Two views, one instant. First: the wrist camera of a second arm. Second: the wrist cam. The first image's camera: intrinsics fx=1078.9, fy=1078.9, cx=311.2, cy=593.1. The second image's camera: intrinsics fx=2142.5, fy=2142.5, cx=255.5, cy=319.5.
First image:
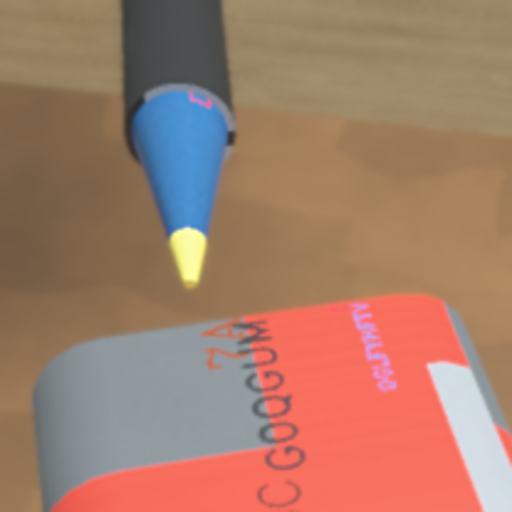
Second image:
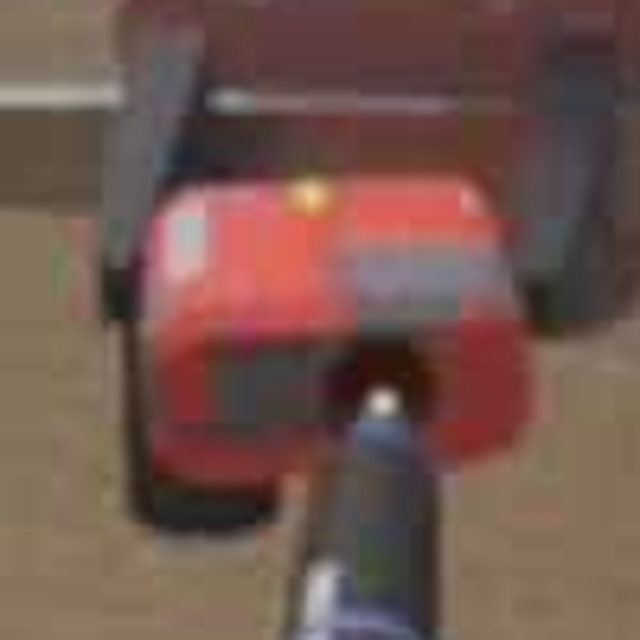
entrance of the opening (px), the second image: [379, 391]
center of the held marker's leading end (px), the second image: [383, 400]
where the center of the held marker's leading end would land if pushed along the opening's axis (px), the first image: [206, 354]
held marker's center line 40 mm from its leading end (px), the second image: [367, 575]

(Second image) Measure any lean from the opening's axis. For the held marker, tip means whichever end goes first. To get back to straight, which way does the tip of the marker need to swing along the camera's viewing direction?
Toward the camera

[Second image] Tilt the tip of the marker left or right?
Left

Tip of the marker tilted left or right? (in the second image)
Right
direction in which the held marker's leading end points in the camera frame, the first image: [0.10, 0.86, -0.50]
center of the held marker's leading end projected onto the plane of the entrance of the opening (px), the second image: [376, 356]
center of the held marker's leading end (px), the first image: [190, 283]
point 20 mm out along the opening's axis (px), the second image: [394, 479]
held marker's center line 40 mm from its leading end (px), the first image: [174, 46]
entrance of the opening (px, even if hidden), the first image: [207, 385]
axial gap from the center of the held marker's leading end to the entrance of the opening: 10.7 mm

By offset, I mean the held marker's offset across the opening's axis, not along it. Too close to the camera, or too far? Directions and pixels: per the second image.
Too close.
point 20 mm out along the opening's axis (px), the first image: [179, 259]
